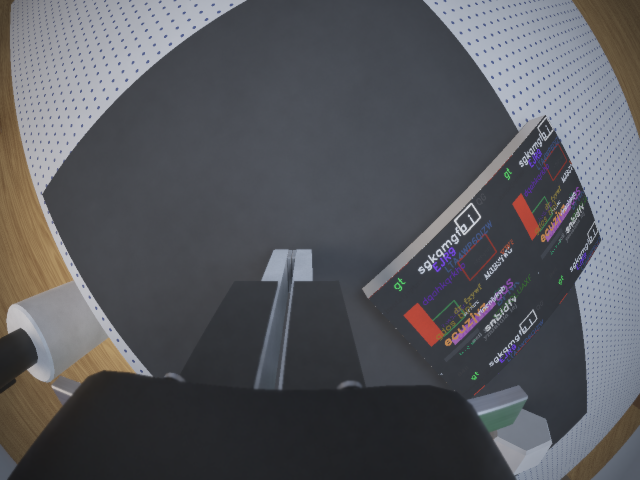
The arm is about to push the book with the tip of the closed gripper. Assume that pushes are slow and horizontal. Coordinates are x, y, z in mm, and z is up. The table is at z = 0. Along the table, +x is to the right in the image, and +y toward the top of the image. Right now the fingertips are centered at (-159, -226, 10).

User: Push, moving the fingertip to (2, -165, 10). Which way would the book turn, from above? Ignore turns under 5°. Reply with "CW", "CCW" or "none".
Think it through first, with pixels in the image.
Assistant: The push goes from (293, 266) to (517, 178).
In the image, it goes mostly right.
The center of mass is at (513, 261).
The push's line passes above the center of mass.
Pushing right, above the center of mass, turns it clockwise.
Answer: CW
